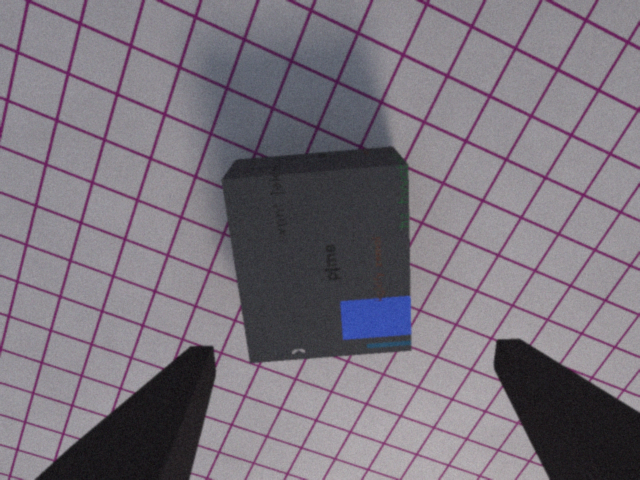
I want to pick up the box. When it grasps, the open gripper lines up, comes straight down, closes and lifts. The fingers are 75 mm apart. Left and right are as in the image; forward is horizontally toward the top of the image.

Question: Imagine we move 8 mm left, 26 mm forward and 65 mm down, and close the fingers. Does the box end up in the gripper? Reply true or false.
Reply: true

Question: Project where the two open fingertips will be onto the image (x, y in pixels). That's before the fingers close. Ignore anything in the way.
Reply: (218, 198) and (420, 194)

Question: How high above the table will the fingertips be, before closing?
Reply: 16 mm

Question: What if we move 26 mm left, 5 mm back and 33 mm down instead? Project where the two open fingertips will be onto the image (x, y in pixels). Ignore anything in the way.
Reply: (156, 314) and (382, 309)

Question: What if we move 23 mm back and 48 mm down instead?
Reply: (242, 335) and (443, 331)

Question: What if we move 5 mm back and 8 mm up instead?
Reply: (211, 393) and (502, 387)

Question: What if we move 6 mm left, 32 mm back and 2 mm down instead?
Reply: (203, 447) and (457, 441)

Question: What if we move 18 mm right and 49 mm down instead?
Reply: (288, 279) and (496, 274)

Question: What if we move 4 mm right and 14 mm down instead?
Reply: (238, 330) and (493, 325)

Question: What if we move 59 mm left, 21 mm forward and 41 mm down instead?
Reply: (51, 232) and (280, 227)

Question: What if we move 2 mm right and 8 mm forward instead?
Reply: (220, 333) and (505, 327)
